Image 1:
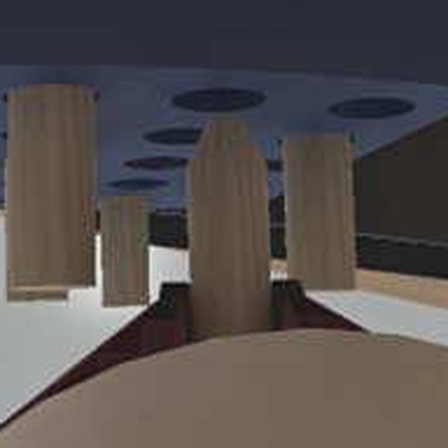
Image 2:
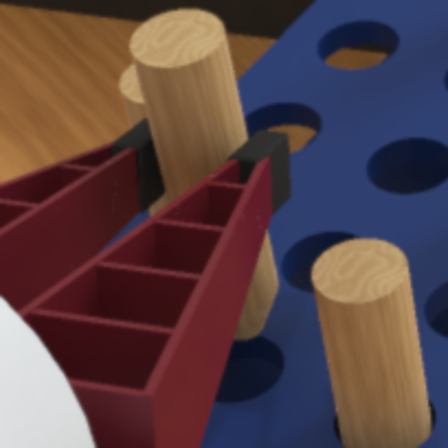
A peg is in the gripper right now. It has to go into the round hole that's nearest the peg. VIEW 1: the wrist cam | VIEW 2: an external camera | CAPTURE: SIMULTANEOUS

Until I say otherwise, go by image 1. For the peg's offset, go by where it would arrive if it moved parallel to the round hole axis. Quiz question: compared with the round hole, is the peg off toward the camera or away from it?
Away from it
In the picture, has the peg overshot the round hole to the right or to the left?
It has overshot to the right.
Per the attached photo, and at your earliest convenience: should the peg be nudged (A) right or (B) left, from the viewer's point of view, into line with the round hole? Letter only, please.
B
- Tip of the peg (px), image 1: (225, 121)
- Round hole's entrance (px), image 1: (218, 100)
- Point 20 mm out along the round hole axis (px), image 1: (222, 197)
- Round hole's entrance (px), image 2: (235, 368)
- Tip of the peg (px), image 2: (244, 326)
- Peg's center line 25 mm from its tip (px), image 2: (222, 231)
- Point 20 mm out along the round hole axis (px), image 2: (219, 291)
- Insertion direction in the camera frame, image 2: [0.15, 0.78, 0.60]
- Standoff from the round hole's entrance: 2.2 mm
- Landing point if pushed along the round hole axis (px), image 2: (245, 334)
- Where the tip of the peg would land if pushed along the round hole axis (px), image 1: (224, 111)
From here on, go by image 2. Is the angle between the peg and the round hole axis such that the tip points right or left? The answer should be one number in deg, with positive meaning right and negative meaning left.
1
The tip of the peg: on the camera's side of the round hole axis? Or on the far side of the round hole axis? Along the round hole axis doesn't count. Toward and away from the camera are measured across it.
Far side
